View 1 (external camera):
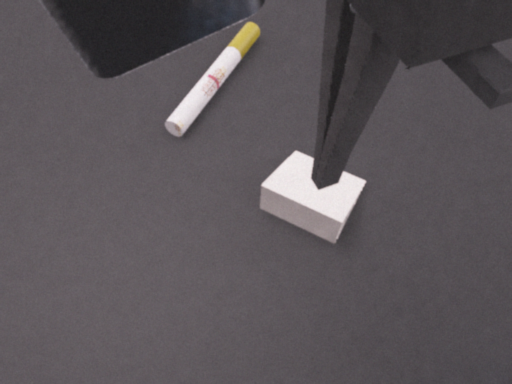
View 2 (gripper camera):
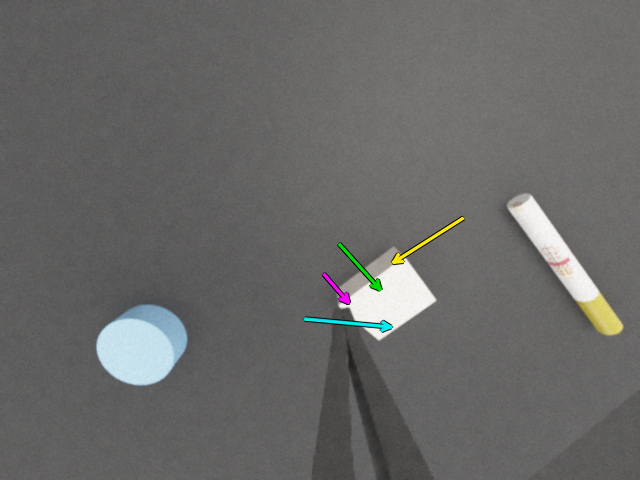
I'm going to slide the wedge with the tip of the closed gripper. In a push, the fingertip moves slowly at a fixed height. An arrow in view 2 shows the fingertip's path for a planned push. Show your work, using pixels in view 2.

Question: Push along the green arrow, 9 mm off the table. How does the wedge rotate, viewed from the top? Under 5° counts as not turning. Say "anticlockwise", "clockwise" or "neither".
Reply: Center of mass: [382, 292]
Path: [339, 244] to [379, 289]
The line of the push goes through the center of mass.
That leaves almost no lever to turn it.
Answer: neither
